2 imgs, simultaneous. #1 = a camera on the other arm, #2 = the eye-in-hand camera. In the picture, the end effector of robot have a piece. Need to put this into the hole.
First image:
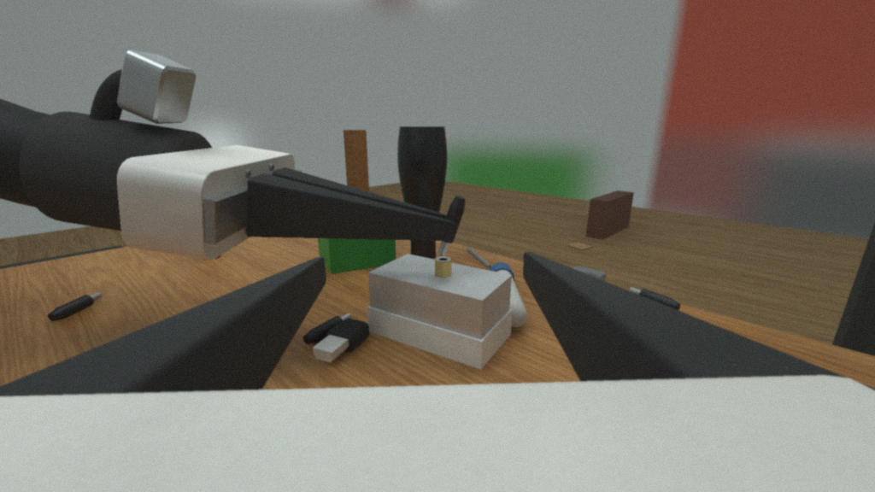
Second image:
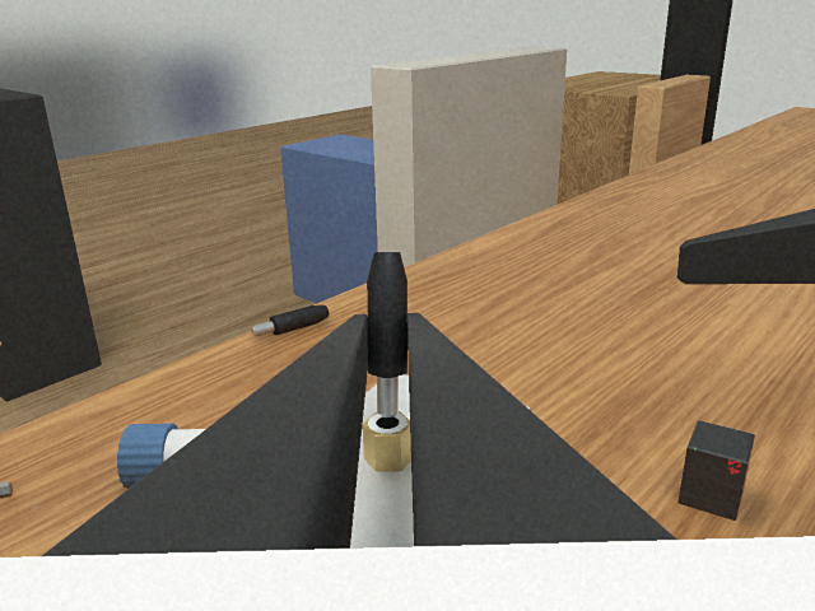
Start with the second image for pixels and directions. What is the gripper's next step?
Tilt the piece's back end 17° closer to the camera, pivoting on its leading end. Move the piece 1 mm farther from the camera. Then push it straight in.
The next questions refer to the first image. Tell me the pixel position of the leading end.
(441, 254)
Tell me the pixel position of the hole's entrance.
(443, 259)
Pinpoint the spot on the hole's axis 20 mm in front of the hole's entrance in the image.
(443, 230)
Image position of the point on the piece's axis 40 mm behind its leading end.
(460, 199)
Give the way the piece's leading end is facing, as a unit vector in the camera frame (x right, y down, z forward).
[-0.30, 0.90, 0.32]
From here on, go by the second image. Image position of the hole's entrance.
(387, 422)
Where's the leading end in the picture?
(387, 415)
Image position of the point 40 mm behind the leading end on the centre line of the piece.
(387, 256)
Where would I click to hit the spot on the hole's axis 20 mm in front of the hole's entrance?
(385, 353)
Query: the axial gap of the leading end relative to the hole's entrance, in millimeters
3 mm
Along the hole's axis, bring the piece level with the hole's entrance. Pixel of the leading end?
(388, 425)
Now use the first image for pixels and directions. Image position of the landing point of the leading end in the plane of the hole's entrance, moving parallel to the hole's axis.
(441, 259)
